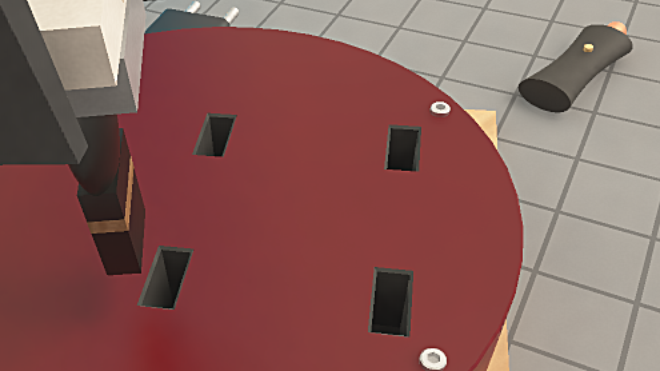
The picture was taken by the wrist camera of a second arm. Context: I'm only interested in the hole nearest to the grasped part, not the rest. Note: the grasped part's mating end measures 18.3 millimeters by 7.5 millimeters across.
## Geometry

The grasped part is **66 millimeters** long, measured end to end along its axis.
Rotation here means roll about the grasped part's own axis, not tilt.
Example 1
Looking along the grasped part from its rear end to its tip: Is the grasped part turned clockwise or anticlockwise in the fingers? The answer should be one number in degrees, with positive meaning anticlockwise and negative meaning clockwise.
+13

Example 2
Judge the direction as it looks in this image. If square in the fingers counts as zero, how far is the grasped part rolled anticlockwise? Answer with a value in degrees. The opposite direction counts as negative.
+13

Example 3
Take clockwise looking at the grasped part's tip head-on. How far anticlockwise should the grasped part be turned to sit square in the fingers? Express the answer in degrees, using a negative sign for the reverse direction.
+13

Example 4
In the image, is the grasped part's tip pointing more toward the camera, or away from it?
away
